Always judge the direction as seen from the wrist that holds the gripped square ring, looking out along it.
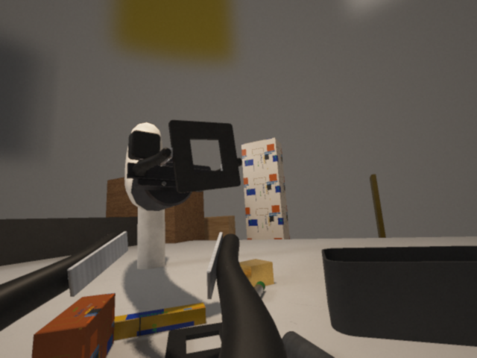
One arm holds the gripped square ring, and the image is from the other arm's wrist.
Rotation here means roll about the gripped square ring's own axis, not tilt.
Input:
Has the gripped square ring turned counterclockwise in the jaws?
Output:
no

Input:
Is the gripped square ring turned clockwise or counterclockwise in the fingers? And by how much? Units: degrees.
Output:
clockwise, 8.0 degrees
